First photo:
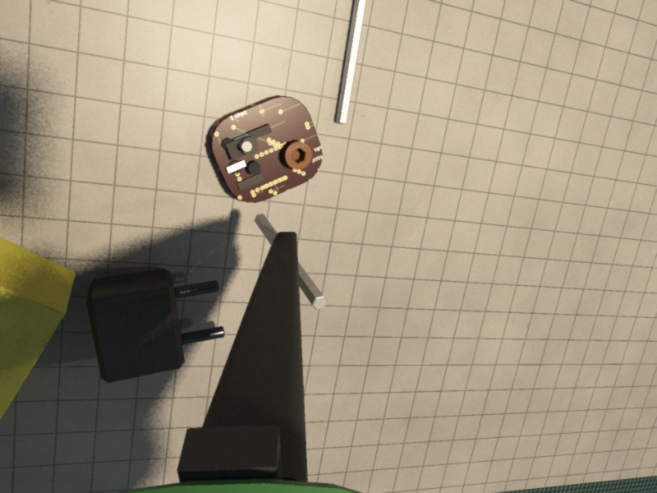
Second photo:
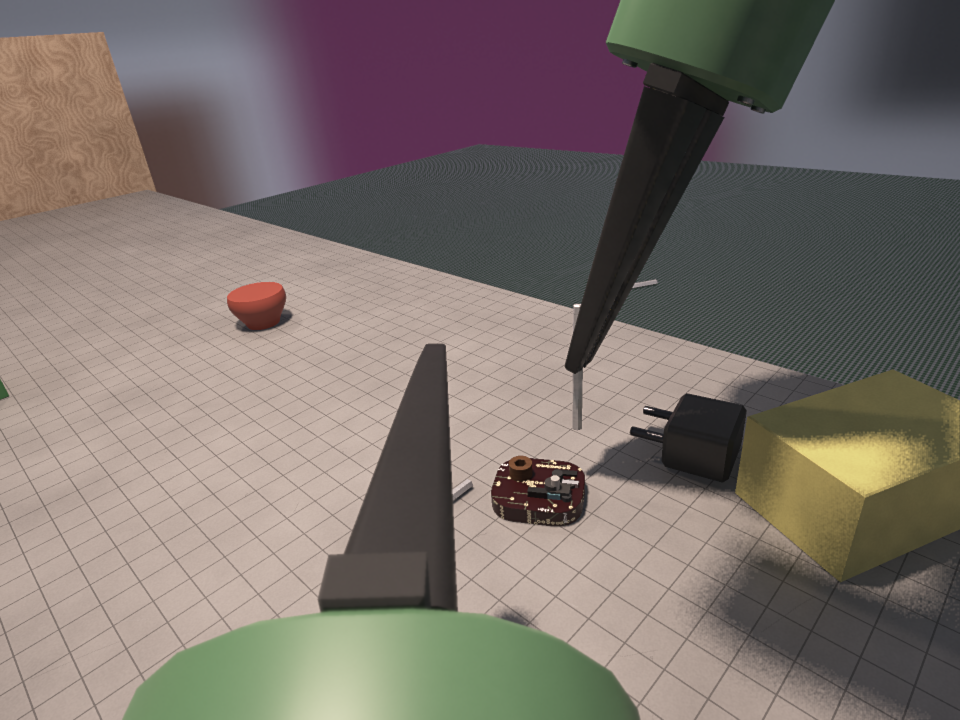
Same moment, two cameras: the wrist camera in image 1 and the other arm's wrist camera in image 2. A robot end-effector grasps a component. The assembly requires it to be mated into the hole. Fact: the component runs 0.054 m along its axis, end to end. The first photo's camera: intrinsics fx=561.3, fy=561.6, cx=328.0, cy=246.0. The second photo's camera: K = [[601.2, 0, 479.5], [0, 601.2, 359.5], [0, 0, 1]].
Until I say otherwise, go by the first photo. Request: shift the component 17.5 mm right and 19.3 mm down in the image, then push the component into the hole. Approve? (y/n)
No. That move goes the wrong way. Swing the component's rear end 4° left and 11° up in the image, pivoting on its tip. Twist it 15° counterclockwise, as seen from its rear end. Move the component 17.5 mm right and 19.3 mm up in the image. Then slide it straight in.
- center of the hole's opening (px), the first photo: (298, 155)
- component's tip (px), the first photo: (260, 218)
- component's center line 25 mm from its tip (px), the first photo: (284, 252)
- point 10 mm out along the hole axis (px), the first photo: (306, 159)
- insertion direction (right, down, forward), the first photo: [-0.33, -0.28, 0.90]
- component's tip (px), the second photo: (576, 428)
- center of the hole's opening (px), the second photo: (520, 462)
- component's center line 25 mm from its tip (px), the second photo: (577, 373)
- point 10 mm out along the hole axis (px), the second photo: (519, 443)
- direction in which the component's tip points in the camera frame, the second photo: [0.03, 0.96, 0.29]
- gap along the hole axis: 11.6 mm
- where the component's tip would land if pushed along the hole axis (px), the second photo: (576, 450)
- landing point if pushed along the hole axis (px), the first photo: (253, 211)
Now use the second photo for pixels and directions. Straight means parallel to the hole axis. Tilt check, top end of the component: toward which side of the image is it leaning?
Right
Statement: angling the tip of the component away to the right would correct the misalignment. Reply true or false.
true
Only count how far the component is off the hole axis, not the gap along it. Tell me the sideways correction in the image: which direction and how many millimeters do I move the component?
Left, 24.7 mm
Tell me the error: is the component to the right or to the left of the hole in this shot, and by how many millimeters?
To the right, 24.7 millimeters
